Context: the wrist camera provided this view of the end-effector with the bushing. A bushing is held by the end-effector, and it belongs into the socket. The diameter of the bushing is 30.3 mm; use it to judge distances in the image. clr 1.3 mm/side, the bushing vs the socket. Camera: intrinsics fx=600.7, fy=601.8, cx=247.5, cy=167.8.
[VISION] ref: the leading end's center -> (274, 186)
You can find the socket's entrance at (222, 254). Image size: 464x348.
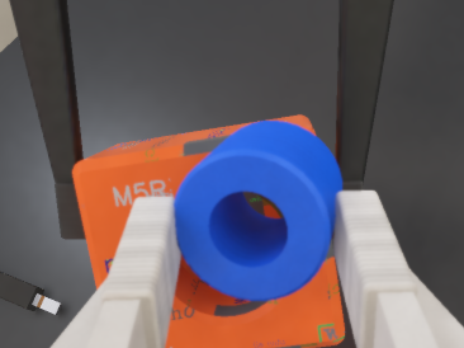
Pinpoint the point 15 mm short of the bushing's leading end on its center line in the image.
(260, 210)
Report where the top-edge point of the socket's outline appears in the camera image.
(221, 186)
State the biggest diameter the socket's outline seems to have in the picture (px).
137
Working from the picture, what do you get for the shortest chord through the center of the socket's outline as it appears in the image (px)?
131
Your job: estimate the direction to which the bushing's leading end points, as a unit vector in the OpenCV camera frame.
[0.24, -0.28, 0.93]
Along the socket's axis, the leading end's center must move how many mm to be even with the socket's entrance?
5.3 mm
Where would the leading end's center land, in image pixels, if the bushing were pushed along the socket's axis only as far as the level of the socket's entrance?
(274, 182)
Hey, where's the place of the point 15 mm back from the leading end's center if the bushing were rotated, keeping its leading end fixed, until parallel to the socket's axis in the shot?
(273, 201)
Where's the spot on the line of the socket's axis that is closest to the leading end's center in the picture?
(219, 261)
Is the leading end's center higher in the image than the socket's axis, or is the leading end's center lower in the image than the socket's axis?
Higher
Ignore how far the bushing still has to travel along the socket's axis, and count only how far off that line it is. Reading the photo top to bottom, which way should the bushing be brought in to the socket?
Toward the bottom
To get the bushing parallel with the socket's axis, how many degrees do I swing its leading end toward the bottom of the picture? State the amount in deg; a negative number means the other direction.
7.3
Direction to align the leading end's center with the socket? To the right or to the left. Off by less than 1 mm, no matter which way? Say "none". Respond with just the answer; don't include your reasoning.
Left
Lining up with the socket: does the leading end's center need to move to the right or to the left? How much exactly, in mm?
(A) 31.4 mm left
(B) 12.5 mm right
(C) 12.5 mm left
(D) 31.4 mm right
C
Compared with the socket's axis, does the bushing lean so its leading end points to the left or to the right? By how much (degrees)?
10.0° right
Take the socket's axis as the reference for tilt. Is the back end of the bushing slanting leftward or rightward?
It slants leftward.
